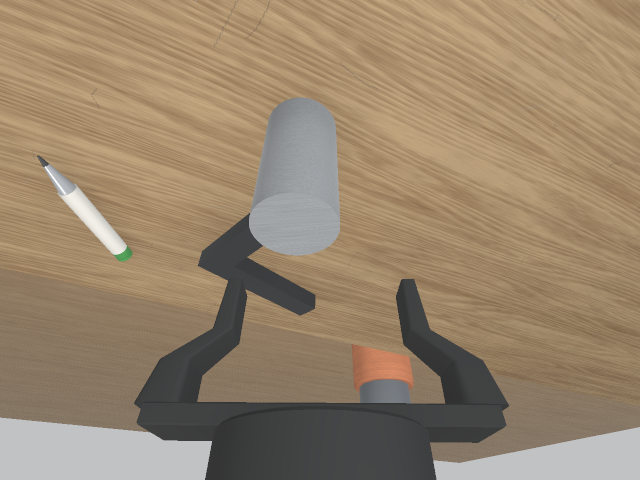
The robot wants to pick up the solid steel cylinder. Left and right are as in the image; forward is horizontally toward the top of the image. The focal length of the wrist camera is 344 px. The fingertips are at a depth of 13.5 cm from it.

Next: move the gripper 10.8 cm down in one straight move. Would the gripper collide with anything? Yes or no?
Yes

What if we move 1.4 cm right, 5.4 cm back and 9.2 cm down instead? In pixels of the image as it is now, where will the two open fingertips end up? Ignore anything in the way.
(298, 217) and (386, 217)

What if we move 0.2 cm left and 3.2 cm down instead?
(252, 227) and (384, 228)

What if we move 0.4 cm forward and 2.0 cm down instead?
(250, 242) and (393, 243)

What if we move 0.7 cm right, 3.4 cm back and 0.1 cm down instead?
(271, 326) and (399, 327)

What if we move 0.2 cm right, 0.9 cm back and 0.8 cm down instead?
(254, 284) and (395, 285)

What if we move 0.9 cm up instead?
(241, 309) and (401, 309)

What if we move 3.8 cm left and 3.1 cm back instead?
(172, 324) and (303, 325)

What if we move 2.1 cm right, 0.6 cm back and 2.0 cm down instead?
(301, 256) and (436, 256)
